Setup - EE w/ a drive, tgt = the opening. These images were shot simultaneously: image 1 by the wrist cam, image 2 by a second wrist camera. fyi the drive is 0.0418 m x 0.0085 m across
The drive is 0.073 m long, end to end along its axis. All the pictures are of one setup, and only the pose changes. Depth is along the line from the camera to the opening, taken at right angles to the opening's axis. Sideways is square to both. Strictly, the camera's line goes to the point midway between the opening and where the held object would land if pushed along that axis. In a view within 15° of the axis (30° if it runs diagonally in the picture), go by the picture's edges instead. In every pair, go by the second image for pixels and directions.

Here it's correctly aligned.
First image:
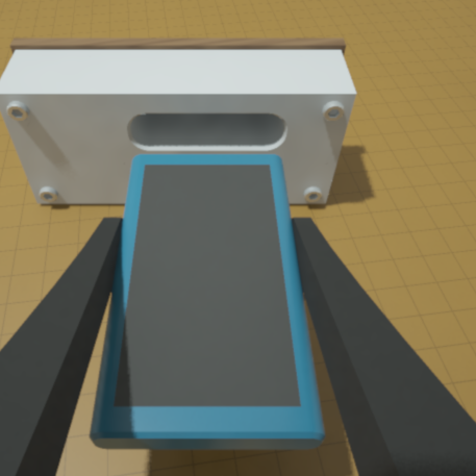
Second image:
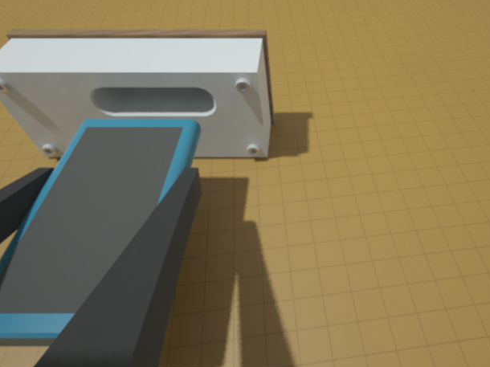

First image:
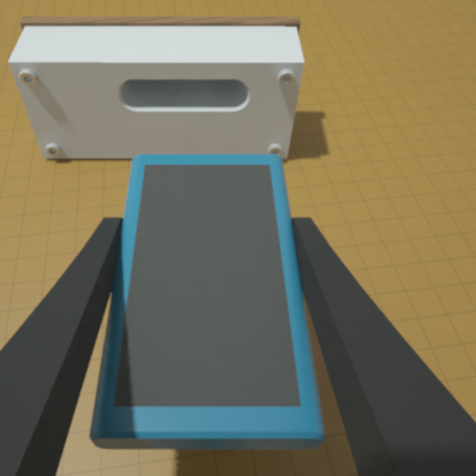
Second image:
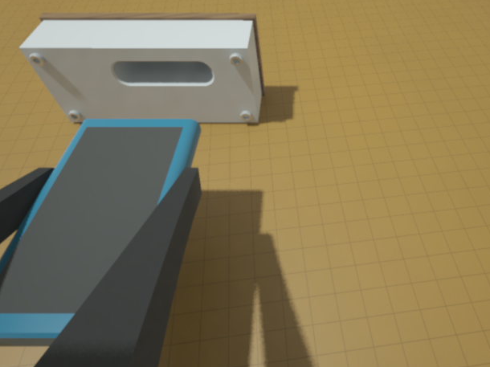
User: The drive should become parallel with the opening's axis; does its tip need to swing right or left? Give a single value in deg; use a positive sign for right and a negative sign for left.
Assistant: -0.9
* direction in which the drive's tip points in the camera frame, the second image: [0.00, -0.75, 0.67]

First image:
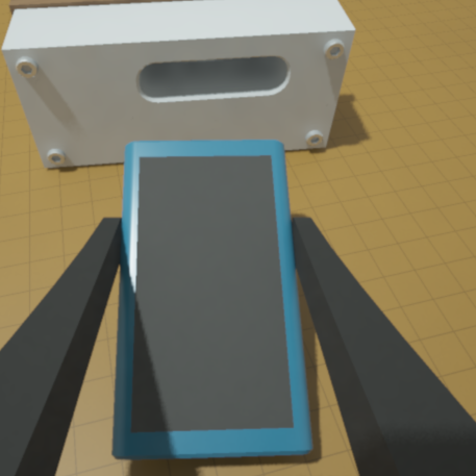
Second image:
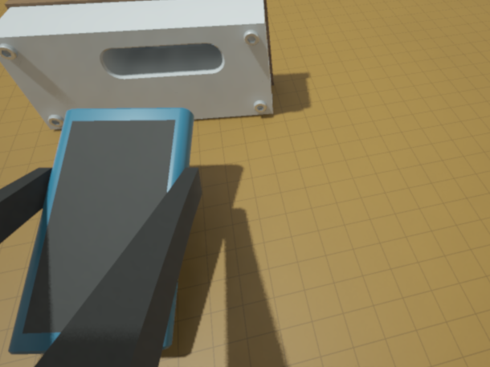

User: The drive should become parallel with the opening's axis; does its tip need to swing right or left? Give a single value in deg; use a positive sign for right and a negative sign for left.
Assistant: +5.6
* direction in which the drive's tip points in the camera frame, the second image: [-0.02, -0.93, 0.36]

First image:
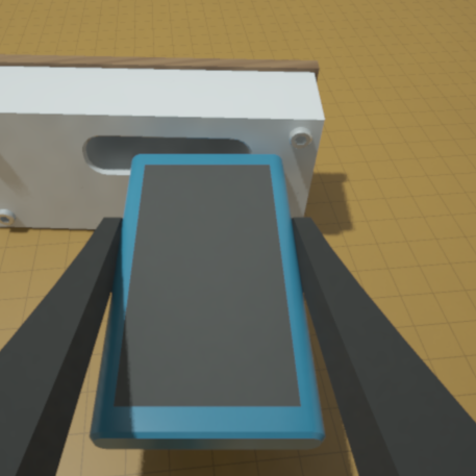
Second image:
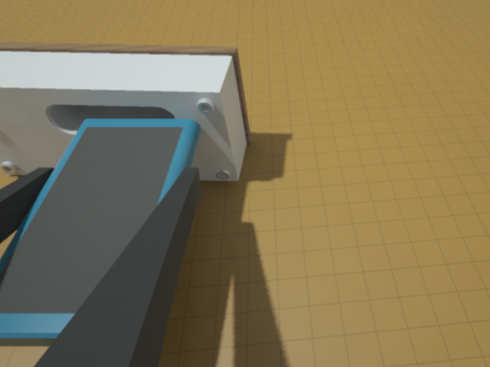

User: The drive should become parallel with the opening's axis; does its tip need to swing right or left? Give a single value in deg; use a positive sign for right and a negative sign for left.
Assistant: +3.0
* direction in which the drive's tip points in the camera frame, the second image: [0.00, -0.75, 0.67]

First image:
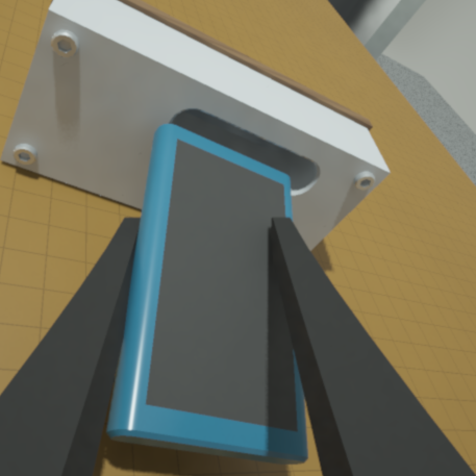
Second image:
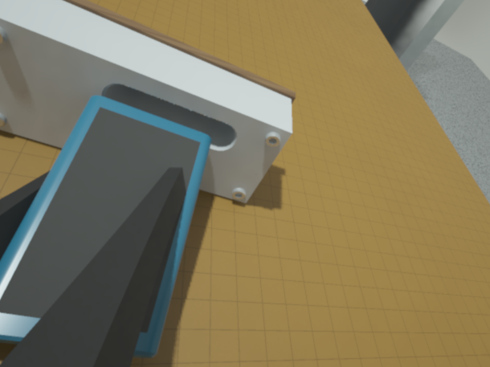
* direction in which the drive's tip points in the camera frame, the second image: [0.05, -0.81, 0.58]
